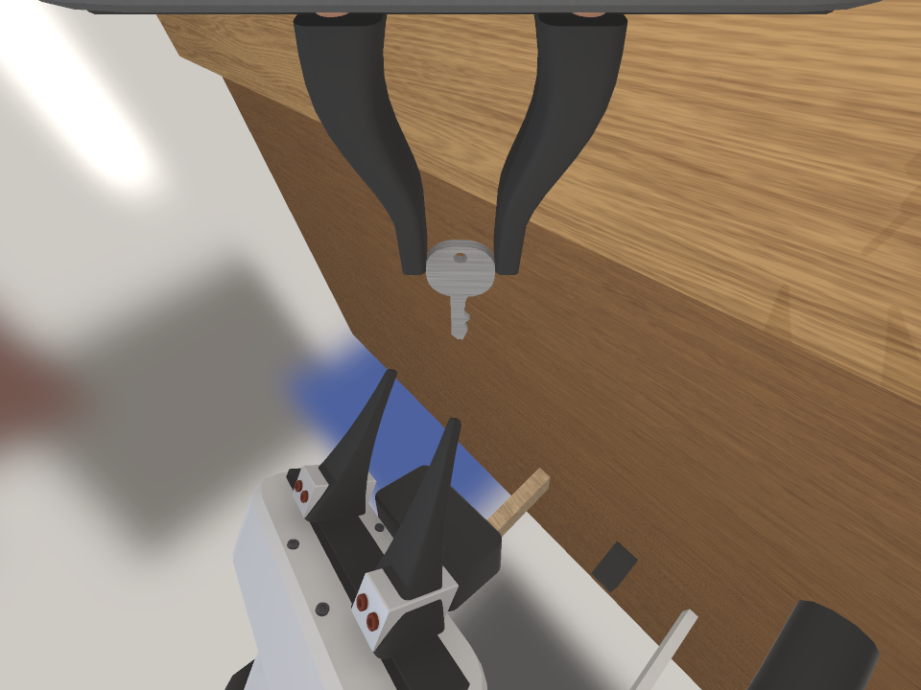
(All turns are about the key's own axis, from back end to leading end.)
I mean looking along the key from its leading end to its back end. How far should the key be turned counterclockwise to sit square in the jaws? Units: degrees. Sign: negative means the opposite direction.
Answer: -2
